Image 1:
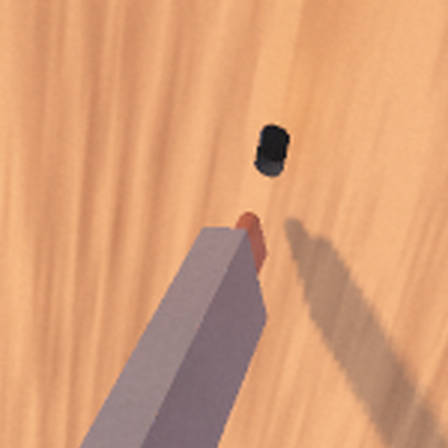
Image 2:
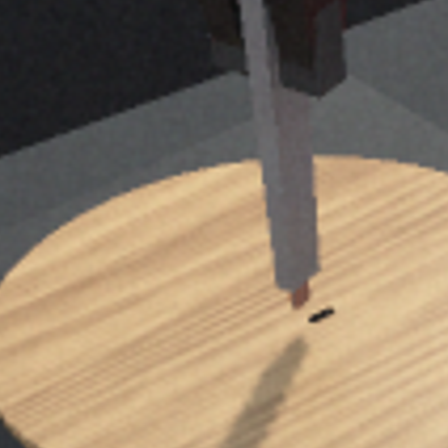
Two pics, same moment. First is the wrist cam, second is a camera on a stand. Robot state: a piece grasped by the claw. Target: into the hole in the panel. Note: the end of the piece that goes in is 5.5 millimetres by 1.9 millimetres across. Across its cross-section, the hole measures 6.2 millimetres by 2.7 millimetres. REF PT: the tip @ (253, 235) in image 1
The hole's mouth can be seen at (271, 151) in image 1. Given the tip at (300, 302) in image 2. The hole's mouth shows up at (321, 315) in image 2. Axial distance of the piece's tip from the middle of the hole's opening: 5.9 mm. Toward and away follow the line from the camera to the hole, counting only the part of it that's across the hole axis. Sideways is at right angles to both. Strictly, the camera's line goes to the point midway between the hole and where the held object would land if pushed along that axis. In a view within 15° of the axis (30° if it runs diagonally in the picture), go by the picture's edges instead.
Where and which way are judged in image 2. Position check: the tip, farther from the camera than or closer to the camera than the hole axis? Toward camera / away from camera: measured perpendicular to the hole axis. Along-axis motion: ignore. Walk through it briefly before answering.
Image 2: tip at (300, 302), hole at (321, 315)
Image 1: tip at (253, 235), hole at (271, 151)
Let g be the gap along the axis, d the offset away from image 2's camera, and s the offset to the right in image 2
s ≈ -3.9 mm
In image 2 it looks 3.0 mm out along the axis: 0.83 g + 0.56 d = 3.0
In image 1 it looks 1.2 mm across the axis (right is positive): -0.89 d + 0.45 s = 1.2
Solving: g = 5.9 mm, d = -3.3 mm
Answer: Closer
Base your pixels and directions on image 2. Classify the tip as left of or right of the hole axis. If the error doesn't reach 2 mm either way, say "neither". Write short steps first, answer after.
Tip at (300, 302), hole at (321, 315)
Gap along the axis ≈ 5.9 mm
Pushed straight in, it lands at (303, 326)
Its miss has a component of 19.6 px left
Scale that way ≈ 4.97 px/mm
Offset = 19.6 / 4.97 = 3.9 mm
Answer: Left
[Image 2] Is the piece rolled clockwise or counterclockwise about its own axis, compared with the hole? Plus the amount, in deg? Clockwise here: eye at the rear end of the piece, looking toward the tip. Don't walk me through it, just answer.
20 degrees counterclockwise
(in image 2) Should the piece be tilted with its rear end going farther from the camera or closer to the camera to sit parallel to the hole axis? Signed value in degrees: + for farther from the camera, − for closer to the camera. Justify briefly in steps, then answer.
Tip at (300, 302)
50 mm back along its center line: (280, 83)
If it were straight, that would be at (277, 91)
The difference has a component of 8.1 px farther from the camera
At about 2.59 px/mm, that's 8.1 / 2.59 = 3.1 mm
Its rear end leans asin(3.1 / 50) = 4° that way, so its tip points closer to the camera
Answer: -4
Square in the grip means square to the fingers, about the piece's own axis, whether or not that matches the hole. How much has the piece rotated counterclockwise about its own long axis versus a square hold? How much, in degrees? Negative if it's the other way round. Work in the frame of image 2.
4
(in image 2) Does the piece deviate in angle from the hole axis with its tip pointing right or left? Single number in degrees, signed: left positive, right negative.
1
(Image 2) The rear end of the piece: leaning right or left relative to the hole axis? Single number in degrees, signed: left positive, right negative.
-1
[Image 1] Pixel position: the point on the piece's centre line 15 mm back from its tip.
(202, 344)
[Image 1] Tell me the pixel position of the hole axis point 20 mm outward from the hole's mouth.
(213, 302)
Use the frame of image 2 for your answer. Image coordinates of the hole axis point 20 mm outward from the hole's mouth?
(313, 233)
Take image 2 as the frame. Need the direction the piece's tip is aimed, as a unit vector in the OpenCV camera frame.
[0.03, 0.87, 0.49]
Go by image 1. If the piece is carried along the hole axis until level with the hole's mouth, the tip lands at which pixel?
(269, 194)
